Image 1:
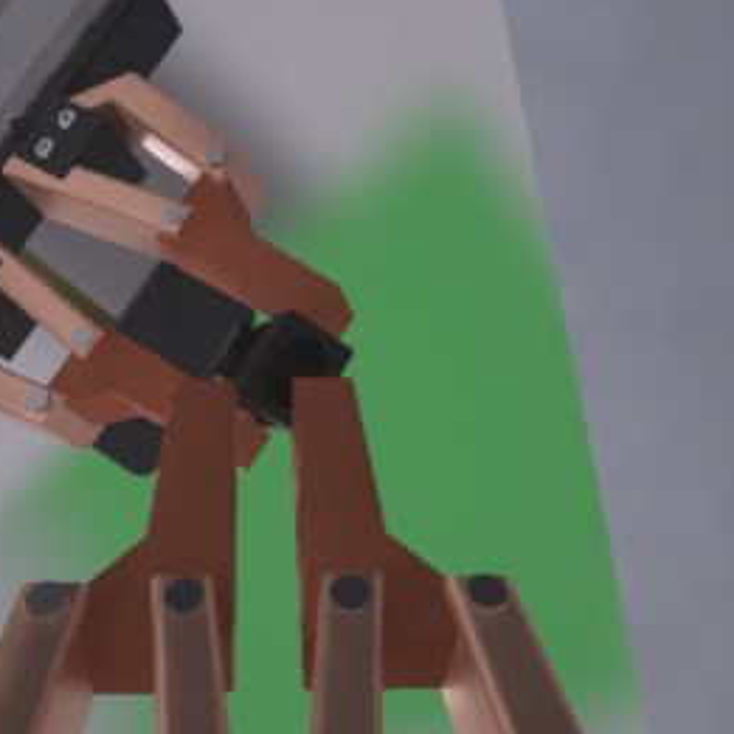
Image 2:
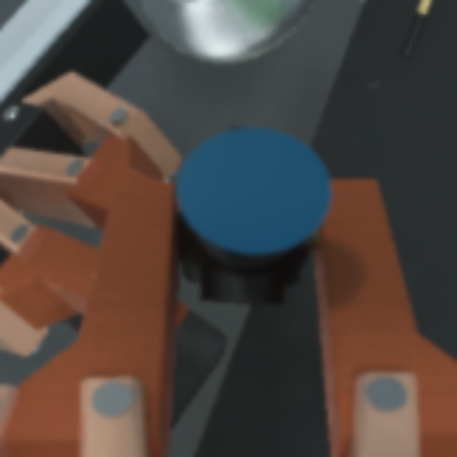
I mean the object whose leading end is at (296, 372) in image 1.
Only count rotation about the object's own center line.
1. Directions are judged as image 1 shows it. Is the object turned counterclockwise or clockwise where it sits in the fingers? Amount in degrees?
Counterclockwise, 4°
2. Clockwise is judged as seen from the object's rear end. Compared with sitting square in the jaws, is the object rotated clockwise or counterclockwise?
Clockwise
